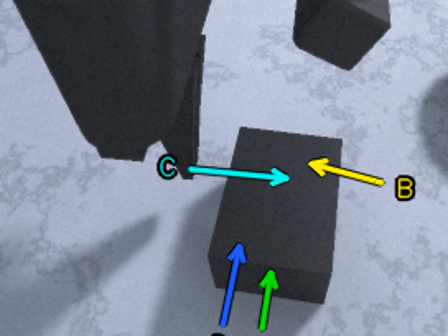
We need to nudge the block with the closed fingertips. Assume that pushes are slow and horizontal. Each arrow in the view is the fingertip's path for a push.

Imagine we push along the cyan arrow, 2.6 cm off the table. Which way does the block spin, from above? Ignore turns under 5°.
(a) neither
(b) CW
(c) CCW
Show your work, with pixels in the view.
The push goes from [190, 169] to [286, 178].
In the view, it goes mostly right.
The center of mass is at [280, 212]. Projected to the push's height, it's at [280, 205].
The push's line passes above the center of mass.
Pushing right, above the center of mass, turns it clockwise.
Answer: b
